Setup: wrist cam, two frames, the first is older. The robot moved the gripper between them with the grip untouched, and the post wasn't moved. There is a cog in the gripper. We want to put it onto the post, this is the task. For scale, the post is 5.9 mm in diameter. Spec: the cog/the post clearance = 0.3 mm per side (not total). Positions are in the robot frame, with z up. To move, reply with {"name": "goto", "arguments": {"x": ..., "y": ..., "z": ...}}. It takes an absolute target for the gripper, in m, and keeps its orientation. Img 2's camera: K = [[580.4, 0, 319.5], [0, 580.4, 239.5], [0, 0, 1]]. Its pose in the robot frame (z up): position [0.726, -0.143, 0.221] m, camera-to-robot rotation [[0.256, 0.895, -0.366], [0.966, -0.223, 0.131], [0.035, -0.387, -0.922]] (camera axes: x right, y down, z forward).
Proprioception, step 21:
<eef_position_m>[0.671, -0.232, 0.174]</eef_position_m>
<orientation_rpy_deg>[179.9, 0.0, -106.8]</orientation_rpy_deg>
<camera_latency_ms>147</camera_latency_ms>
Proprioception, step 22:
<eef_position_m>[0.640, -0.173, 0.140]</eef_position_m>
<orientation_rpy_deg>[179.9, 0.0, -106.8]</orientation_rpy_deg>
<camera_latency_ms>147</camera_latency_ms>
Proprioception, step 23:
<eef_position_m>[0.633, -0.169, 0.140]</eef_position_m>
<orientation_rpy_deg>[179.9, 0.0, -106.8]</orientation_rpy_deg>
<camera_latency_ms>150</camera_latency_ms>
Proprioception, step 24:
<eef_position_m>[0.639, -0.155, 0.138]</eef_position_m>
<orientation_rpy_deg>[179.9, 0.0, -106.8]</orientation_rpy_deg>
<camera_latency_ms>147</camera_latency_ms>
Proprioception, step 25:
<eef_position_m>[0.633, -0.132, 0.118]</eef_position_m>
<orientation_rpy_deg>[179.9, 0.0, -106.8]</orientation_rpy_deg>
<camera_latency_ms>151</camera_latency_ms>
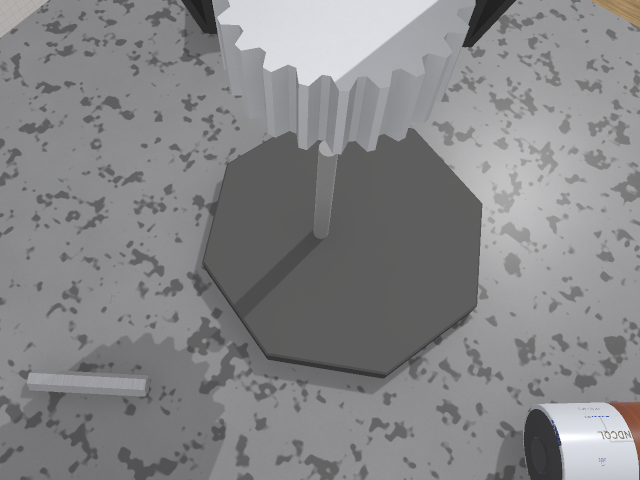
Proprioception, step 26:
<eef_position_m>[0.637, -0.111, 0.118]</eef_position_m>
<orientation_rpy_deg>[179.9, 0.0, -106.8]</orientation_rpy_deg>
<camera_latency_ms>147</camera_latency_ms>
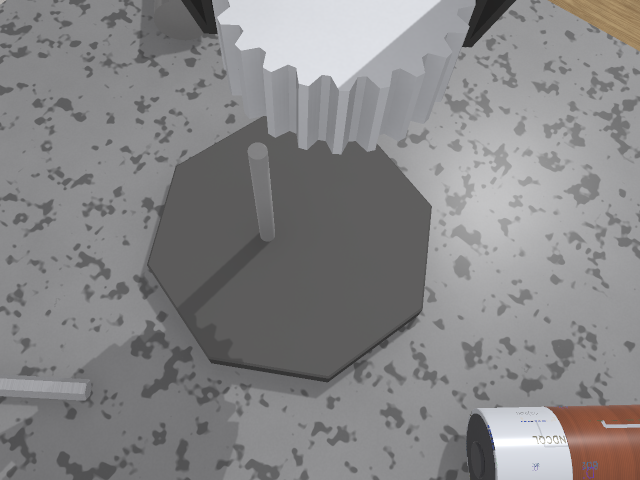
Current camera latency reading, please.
147 ms
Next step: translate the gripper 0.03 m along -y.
{"name": "goto", "arguments": {"x": 0.637, "y": -0.141, "z": 0.118}}
